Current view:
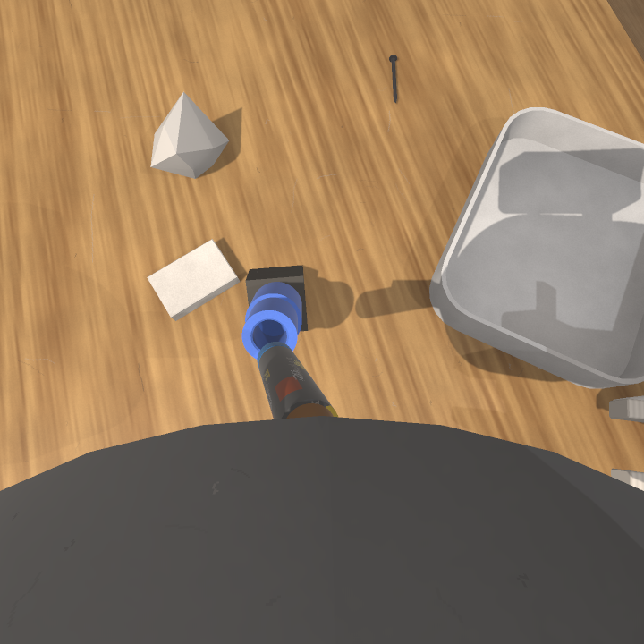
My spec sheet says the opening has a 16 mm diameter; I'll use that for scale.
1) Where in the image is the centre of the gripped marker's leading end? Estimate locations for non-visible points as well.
[275, 359]
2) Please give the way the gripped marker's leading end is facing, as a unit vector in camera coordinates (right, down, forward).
[-0.22, -0.14, 0.97]
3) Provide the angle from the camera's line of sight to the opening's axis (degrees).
19 deg
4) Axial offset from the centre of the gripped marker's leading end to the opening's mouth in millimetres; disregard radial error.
29.6 mm
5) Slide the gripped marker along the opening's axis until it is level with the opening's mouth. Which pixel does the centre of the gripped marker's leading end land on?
[279, 335]
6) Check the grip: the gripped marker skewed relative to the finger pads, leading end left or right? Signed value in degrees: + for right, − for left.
-13
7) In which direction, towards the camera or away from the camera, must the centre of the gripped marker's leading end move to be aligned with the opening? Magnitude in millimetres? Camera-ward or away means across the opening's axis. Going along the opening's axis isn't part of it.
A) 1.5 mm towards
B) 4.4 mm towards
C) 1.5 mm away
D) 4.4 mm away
C
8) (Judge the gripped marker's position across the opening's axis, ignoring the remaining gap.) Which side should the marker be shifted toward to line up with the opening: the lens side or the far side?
the far side
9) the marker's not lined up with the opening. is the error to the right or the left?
to the right
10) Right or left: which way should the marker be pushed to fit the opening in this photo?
It should be pushed to the left.
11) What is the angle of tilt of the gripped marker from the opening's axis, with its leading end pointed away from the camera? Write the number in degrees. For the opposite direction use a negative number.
+10
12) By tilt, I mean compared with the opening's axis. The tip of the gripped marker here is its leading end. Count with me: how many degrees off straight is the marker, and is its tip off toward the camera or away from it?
10 degrees, away from the camera.
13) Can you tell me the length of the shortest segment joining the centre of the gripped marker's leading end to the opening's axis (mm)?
4.6 mm
